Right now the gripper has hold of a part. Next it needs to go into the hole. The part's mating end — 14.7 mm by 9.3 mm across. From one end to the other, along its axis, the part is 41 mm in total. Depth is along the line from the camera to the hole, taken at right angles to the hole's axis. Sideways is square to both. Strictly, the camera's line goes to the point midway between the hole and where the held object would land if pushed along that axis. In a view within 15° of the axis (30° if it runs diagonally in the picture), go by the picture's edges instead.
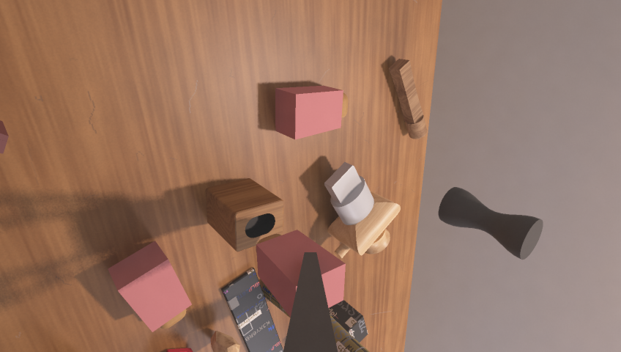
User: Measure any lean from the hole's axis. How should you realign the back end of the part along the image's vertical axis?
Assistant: Tilt it up
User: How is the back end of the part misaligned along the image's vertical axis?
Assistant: Tilted down
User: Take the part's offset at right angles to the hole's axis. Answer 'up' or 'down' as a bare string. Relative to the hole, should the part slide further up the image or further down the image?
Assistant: up
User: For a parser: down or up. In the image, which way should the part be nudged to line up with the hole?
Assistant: up
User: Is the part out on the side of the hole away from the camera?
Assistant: Yes
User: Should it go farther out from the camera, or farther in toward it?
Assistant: Farther in toward the camera, 3.4 mm.
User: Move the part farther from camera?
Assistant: No
